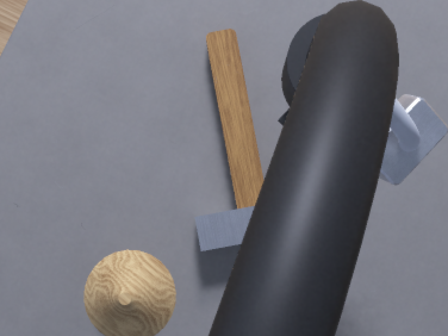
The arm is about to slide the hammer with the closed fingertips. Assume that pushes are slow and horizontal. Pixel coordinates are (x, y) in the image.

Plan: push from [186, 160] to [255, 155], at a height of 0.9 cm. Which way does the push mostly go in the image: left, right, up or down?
right

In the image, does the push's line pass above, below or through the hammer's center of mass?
Above it

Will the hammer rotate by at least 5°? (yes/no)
yes
